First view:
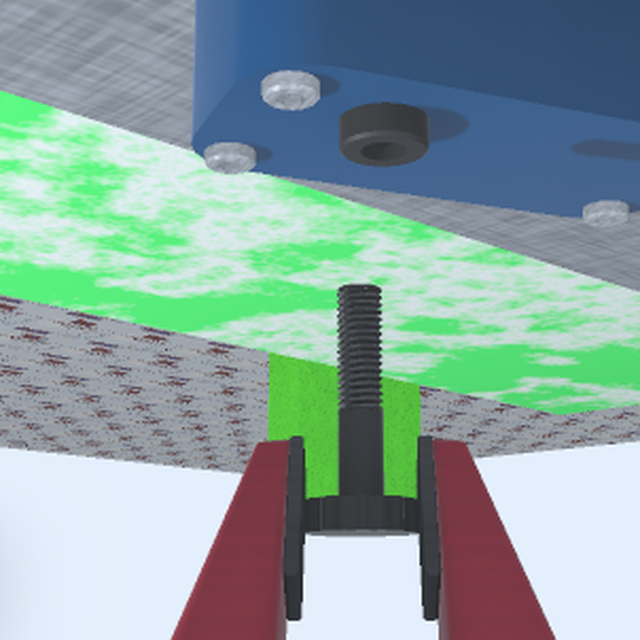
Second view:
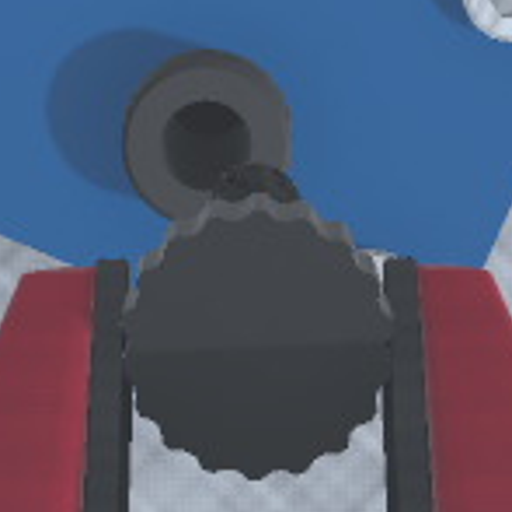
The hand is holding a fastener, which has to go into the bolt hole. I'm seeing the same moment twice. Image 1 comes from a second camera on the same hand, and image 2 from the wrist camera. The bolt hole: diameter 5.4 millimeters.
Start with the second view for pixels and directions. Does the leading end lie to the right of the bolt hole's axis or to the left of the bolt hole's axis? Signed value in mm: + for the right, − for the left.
+2.9
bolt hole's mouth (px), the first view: [384, 151]
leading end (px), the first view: [359, 288]
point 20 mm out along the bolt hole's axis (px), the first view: [386, 325]
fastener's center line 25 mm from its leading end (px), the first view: [361, 523]
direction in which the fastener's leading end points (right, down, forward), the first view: [0.00, -0.96, 0.26]
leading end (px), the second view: [255, 206]
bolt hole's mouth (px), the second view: [206, 146]
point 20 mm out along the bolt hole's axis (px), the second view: [199, 227]
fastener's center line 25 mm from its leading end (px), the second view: [257, 340]
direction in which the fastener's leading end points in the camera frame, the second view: [0.02, -0.13, 0.99]
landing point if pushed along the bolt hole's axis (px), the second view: [255, 144]
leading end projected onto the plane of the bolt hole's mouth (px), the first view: [358, 152]
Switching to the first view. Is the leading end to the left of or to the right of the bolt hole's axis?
left
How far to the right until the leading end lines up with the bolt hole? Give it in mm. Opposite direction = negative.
+2.9
